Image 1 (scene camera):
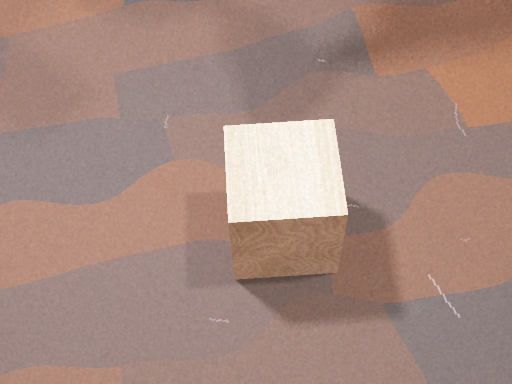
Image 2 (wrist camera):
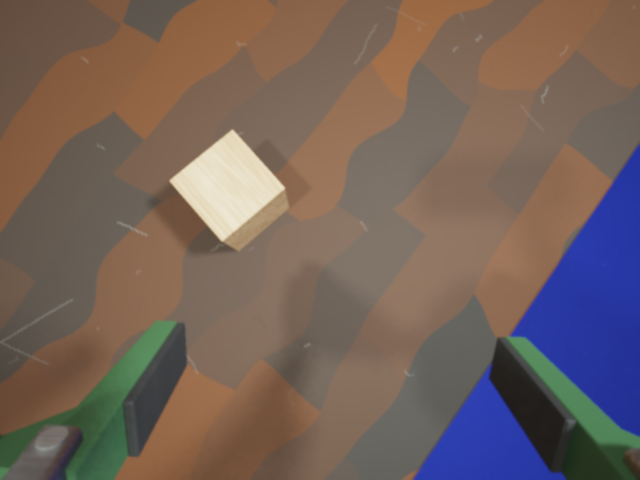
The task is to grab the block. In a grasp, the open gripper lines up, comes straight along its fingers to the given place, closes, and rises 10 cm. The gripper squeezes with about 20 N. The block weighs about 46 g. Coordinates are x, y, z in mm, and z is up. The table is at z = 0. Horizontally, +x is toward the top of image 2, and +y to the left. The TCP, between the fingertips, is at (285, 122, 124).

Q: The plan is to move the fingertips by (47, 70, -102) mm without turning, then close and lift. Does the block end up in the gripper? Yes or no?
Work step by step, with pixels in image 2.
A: Open fingertips: (119, 232) and (277, 240)
Their height above the table: 22 mm
Way in: clear.
The fingers overlap it by 24 mm from their tips.
They only catch its edge, so the first finger pushes it aside.
Answer: No

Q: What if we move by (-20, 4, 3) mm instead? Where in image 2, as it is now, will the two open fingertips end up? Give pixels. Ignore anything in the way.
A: (164, 423) and (487, 436)

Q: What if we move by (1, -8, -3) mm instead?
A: (219, 338) and (515, 352)

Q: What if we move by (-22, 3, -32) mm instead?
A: (203, 395) and (447, 406)

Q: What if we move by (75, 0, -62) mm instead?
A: (235, 160) and (421, 170)

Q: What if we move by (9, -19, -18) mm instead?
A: (263, 309) and (522, 321)

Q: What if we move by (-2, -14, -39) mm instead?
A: (256, 336) and (481, 346)

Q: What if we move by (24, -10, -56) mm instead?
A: (253, 269) and (452, 278)
